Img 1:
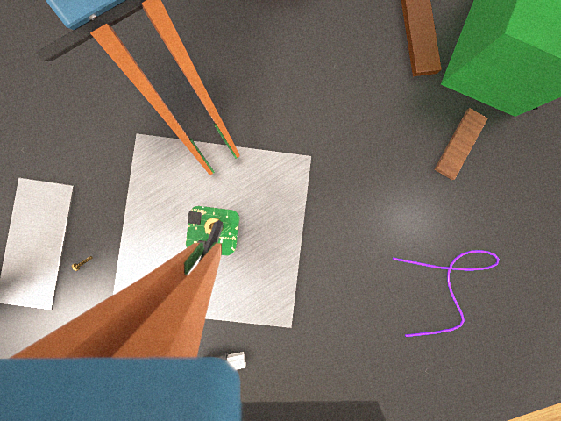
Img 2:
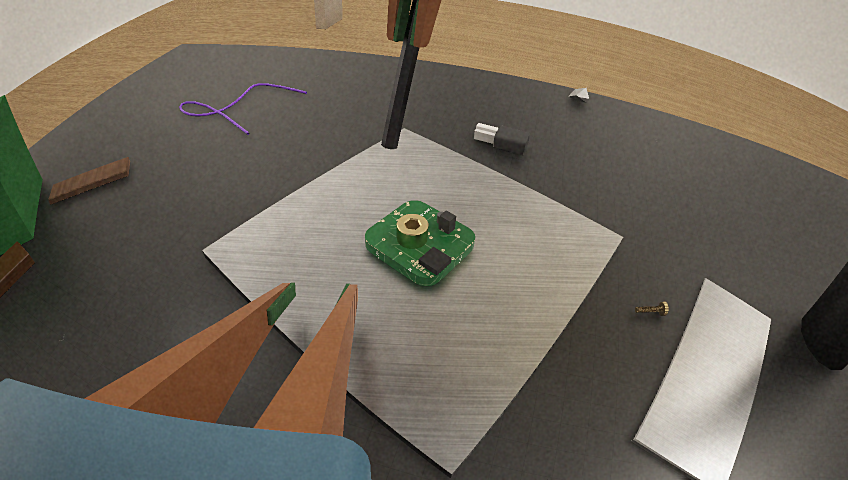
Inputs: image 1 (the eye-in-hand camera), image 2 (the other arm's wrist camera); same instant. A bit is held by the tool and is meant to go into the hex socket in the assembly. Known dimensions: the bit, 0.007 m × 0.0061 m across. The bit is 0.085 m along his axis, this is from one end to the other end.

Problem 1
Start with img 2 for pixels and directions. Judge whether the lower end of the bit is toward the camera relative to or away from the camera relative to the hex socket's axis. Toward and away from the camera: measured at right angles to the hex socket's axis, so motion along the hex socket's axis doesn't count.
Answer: away

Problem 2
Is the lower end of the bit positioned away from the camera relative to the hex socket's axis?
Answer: yes

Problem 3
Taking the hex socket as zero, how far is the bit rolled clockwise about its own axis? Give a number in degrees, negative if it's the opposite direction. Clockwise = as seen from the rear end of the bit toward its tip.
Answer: -6

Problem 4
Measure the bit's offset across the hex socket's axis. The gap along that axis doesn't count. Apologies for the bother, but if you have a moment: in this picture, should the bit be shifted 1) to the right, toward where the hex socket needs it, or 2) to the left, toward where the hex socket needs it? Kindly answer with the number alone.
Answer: 1

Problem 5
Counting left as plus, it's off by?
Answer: 10.9 mm

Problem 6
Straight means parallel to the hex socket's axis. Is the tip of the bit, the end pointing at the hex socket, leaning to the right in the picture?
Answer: No

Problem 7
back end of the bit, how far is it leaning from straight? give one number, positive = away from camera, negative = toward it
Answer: +19°

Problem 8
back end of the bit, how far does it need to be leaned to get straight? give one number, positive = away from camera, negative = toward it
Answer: -19°
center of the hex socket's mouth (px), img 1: (213, 226)
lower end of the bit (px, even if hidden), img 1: (218, 224)
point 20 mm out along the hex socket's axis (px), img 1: (208, 227)
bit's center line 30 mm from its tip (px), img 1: (212, 241)
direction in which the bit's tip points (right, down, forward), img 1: [-0.06, -0.34, 0.94]
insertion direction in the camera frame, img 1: [-0.04, 0.04, 1.00]
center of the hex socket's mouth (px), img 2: (412, 223)
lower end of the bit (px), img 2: (388, 147)
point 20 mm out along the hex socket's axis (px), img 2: (413, 190)
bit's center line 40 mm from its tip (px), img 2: (408, 55)
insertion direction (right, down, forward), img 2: [-0.04, 0.72, 0.70]
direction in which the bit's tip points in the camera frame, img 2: [-0.22, 0.89, 0.41]
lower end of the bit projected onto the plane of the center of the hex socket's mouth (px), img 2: (389, 217)
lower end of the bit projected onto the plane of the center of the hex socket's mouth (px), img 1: (226, 223)

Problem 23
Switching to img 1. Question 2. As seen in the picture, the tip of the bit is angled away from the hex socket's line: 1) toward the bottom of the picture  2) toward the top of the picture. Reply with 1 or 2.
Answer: 2
